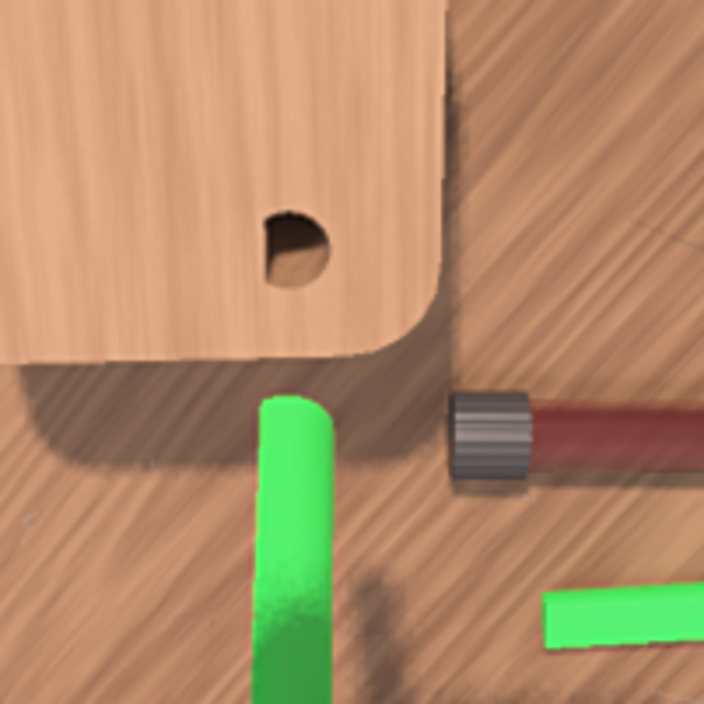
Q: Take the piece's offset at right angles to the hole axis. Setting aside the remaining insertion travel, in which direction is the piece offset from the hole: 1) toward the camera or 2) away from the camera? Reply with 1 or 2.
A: 2

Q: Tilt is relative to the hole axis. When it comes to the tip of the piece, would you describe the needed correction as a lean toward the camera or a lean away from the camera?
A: Away

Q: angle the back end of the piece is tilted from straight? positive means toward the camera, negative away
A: -18°

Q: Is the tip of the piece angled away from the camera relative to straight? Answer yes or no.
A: no
